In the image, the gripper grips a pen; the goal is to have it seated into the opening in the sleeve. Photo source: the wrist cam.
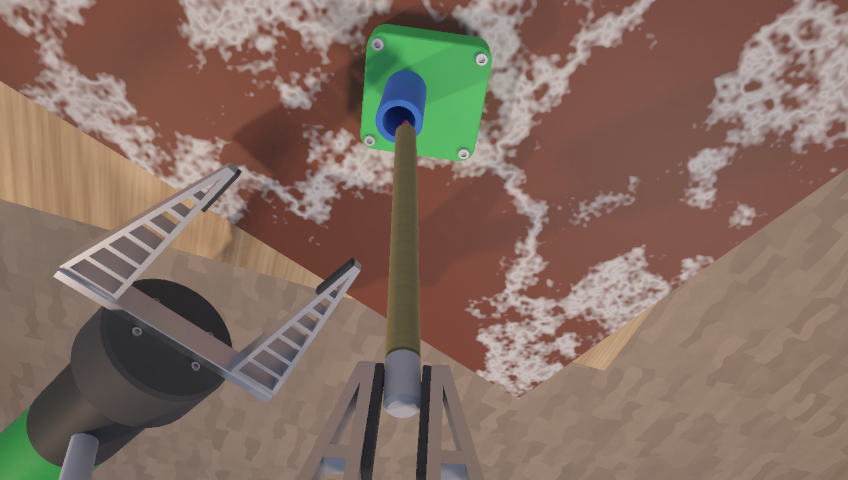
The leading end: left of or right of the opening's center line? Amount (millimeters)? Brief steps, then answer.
Leading end at (406, 120), opening at (399, 122)
Gap along the axis ≈ 9.2 mm
Pushed straight in, it lands at (407, 112)
Its miss has a component of 6.5 px right
Scale that way ≈ 2.27 px/mm
Offset = 6.5 / 2.27 = 2.9 mm
So: right, 2.9 mm

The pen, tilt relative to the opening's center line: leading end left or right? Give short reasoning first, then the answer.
Leading end at (406, 120)
50 mm back along its center line: (405, 184)
If it were straight, that would be at (395, 174)
The difference has a component of 11.4 px right
At about 2.85 px/mm, that's 11.4 / 2.85 = 4.0 mm
Its back end leans asin(4.0 / 50) = 5° that way, so its leading end points left
So: left

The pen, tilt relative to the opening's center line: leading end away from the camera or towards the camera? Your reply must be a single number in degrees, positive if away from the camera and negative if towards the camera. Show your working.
Leading end at (406, 120)
50 mm back along its center line: (405, 184)
If it were straight, that would be at (395, 174)
The difference has a component of 7.4 px away from the camera
At about 2.52 px/mm, that's 7.4 / 2.52 = 2.9 mm
Its back end leans asin(2.9 / 50) = 3° that way, so its leading end points towards the camera
So: -3

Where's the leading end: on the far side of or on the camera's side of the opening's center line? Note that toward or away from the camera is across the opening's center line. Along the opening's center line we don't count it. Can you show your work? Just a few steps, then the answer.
Leading end at (406, 120), opening at (399, 122)
Gap along the axis ≈ 9.2 mm
Pushed straight in, it lands at (407, 112)
Its miss has a component of 11.2 px towards the camera
Scale that way ≈ 2.14 px/mm
Offset = 11.2 / 2.14 = 5.2 mm
So: camera's side
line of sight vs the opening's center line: 23°
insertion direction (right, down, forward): [0.05, -0.55, 0.83]
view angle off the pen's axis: 26°
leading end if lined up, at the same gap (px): (397, 130)
